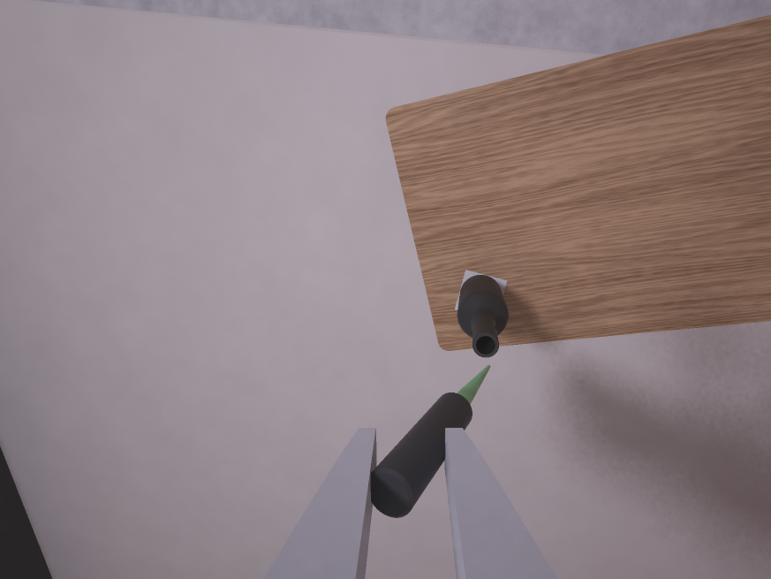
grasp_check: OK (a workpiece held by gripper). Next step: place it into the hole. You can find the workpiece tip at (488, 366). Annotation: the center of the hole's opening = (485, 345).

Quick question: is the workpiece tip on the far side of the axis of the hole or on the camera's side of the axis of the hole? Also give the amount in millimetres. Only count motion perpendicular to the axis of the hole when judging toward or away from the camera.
1 mm to the camera's side
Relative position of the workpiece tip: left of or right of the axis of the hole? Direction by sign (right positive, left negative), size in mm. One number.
0
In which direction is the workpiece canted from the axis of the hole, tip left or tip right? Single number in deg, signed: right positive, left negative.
16
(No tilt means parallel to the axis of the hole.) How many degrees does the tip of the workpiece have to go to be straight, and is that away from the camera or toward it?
2°, toward the camera
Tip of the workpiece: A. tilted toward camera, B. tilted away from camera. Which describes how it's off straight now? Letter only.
B
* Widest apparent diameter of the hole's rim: 19 px
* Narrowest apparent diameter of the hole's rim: 18 px
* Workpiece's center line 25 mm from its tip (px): (474, 384)
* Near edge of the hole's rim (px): (484, 336)
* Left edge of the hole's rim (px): (476, 346)
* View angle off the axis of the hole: 18°
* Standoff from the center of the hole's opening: 36 mm
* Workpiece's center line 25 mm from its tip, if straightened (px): (490, 386)
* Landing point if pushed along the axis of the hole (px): (486, 344)
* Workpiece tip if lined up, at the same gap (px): (487, 367)
